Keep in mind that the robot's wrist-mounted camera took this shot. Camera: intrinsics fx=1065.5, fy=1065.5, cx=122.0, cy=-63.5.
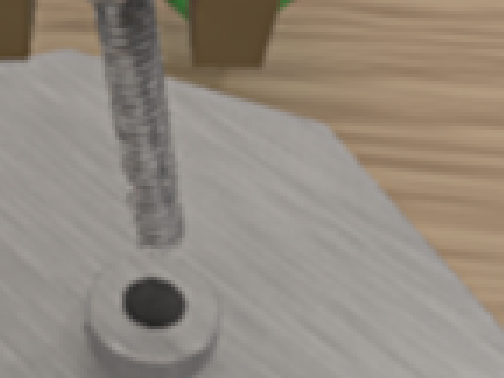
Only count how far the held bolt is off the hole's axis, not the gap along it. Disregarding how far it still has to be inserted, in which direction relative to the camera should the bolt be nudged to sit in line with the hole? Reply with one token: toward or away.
toward
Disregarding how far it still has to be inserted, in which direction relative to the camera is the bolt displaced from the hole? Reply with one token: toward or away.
away
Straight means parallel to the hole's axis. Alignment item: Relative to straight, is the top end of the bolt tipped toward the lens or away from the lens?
The top end is tipped 5° toward the lens.
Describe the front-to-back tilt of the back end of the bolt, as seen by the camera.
Leaning toward the camera
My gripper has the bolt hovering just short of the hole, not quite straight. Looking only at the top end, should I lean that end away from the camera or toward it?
Away from the camera.
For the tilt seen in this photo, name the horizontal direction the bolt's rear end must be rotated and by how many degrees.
Right, 10°
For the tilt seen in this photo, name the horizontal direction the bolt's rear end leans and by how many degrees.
Left, 10°
